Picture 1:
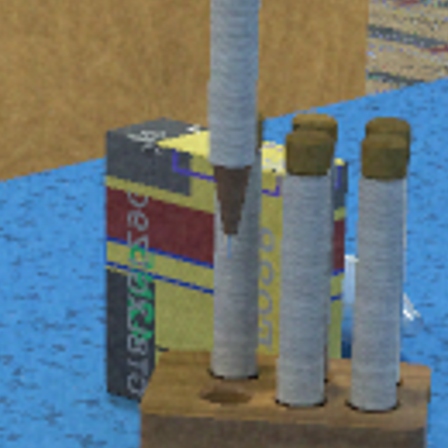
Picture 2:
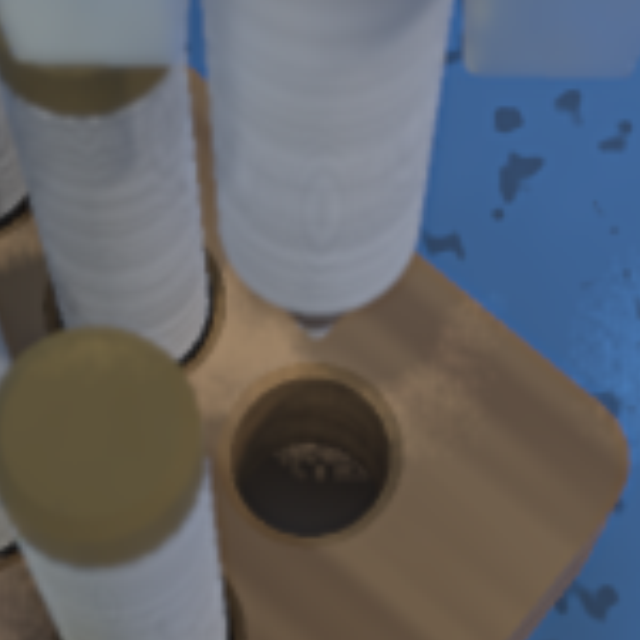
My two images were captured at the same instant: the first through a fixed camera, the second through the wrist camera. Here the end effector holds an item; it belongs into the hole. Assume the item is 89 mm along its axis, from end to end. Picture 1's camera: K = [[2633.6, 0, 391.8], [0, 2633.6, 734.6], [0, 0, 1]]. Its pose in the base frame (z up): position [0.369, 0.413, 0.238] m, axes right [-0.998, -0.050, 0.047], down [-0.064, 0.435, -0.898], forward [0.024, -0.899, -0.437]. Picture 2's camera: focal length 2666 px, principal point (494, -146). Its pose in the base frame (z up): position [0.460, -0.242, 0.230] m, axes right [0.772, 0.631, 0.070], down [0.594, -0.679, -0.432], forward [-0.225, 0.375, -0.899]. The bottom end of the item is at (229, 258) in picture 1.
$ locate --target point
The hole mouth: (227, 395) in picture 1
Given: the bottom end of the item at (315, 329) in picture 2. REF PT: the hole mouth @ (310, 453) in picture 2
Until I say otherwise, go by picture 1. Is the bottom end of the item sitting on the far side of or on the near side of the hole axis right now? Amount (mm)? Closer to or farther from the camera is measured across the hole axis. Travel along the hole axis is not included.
0 mm

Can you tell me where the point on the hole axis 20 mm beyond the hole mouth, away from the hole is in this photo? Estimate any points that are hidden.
(228, 316)

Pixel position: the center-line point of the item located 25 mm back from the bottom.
(231, 155)

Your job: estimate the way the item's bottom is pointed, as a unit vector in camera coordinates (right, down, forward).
[-0.05, 0.90, 0.44]

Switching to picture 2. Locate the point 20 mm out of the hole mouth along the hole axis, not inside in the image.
(312, 387)

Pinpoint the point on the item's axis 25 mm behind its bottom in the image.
(319, 208)

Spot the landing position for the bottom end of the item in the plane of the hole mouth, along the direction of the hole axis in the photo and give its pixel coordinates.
(311, 453)

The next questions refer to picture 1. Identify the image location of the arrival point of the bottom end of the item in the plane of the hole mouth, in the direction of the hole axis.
(227, 395)
